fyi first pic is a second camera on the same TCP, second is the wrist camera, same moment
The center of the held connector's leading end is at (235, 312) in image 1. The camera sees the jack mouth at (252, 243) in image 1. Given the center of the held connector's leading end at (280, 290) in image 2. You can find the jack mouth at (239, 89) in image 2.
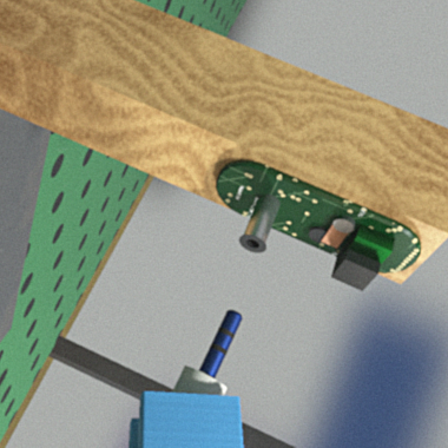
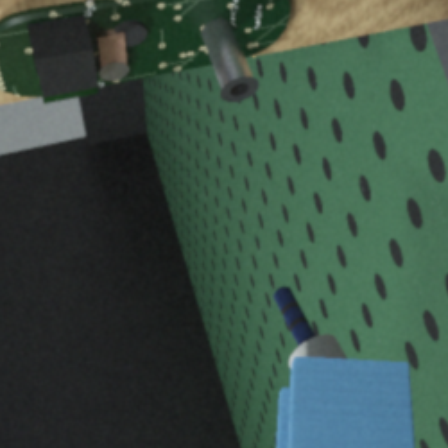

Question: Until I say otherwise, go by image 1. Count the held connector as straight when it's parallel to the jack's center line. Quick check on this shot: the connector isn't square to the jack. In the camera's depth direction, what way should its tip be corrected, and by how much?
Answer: Away from the camera, 15.7°
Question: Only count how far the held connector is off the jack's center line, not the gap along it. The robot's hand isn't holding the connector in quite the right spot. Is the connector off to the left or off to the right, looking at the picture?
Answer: It's off to the right.
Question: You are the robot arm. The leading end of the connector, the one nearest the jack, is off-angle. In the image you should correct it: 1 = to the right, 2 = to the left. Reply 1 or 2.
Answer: 2
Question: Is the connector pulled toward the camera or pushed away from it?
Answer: pulled
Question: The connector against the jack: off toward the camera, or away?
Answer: toward the camera
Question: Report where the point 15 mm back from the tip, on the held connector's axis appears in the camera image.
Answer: (203, 381)
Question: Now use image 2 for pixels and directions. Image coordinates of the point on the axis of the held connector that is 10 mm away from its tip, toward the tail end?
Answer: (303, 334)
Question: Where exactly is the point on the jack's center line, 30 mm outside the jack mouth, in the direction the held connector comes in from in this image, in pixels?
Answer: (294, 231)
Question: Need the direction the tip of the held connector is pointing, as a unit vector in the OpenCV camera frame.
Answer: [-0.45, -0.57, 0.69]
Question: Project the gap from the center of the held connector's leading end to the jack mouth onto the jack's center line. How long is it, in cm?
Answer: 3.15 cm
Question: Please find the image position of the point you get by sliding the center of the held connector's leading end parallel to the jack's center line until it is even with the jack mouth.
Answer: (230, 151)
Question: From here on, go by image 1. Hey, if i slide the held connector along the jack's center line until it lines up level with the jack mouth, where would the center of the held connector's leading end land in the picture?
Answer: (278, 198)
